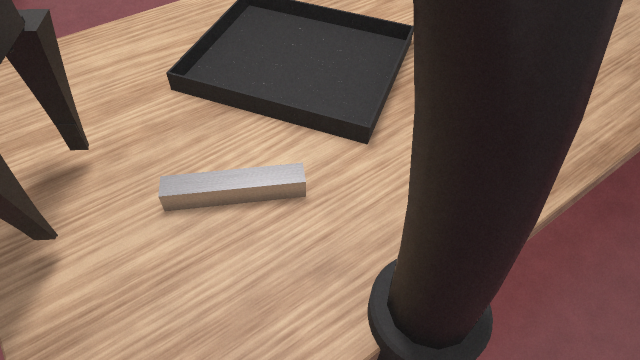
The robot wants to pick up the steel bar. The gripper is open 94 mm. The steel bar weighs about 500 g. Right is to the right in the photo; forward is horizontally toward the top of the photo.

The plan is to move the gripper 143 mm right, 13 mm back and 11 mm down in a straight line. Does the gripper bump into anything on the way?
No.
